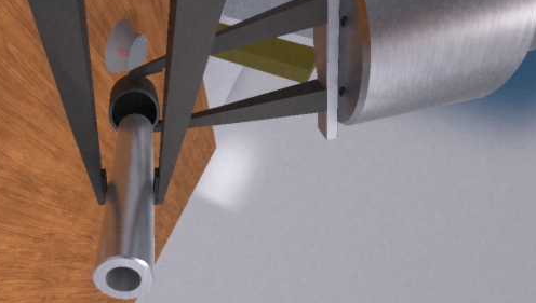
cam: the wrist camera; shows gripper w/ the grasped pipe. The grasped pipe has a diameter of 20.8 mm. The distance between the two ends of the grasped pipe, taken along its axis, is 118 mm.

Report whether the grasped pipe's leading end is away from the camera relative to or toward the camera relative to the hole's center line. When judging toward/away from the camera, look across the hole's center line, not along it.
away
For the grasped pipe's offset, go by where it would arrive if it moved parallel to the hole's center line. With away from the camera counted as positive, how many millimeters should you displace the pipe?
-8.4 mm
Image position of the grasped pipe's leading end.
(135, 130)
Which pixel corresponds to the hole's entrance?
(134, 114)
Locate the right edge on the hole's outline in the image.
(156, 112)
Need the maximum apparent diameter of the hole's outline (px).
45 px
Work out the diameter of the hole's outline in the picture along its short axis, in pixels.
43 px
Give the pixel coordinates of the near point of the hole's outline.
(133, 91)
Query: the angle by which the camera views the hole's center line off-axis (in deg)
22°
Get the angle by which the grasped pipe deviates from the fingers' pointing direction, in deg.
71°
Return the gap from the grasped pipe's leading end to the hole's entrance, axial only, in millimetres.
4.8 mm
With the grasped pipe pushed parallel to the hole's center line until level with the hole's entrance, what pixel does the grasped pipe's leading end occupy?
(135, 127)
